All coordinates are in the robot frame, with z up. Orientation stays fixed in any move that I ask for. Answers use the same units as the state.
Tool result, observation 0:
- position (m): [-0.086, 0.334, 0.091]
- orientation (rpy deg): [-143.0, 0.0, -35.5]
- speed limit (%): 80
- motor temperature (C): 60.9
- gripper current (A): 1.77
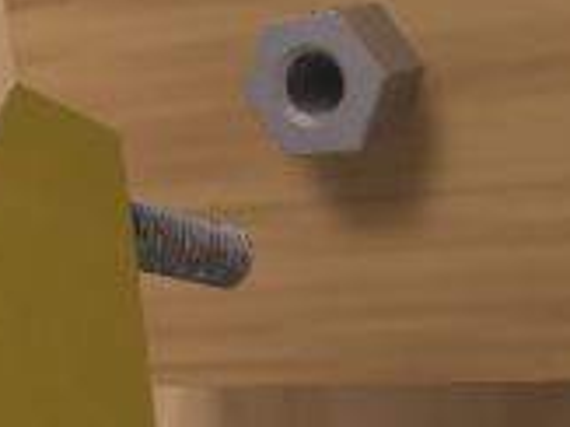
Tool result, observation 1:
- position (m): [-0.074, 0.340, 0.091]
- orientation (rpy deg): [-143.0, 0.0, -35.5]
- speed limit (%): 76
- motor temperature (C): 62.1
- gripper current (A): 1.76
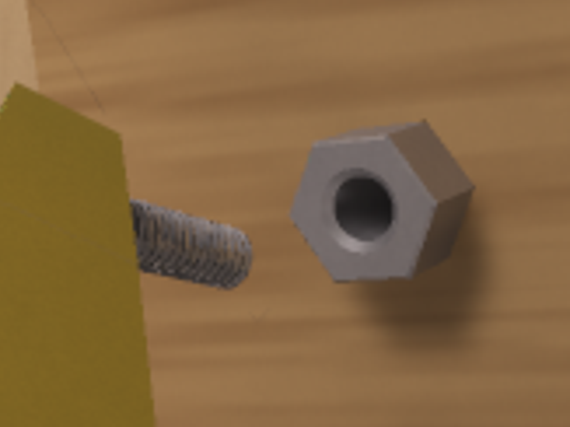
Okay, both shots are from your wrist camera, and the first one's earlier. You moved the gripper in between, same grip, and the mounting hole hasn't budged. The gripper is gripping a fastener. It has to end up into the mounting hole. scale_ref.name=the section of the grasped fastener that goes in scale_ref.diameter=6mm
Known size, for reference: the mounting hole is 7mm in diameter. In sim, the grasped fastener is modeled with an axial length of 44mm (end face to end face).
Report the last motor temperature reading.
62.1 C
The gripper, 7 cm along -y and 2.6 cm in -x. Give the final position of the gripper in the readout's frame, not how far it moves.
[-0.100, 0.270, 0.091]
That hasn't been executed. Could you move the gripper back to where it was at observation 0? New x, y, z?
[-0.086, 0.334, 0.091]
